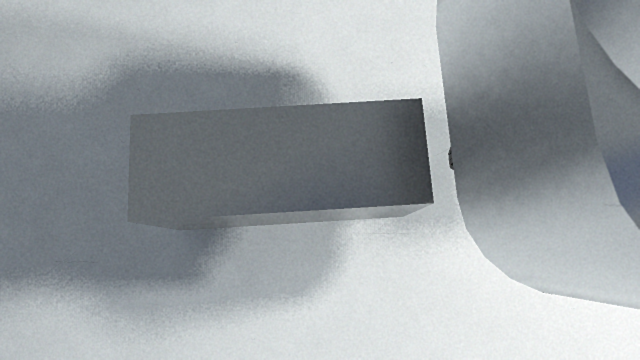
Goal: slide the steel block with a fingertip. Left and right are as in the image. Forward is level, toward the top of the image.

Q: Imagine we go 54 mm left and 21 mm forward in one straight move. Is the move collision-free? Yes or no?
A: No
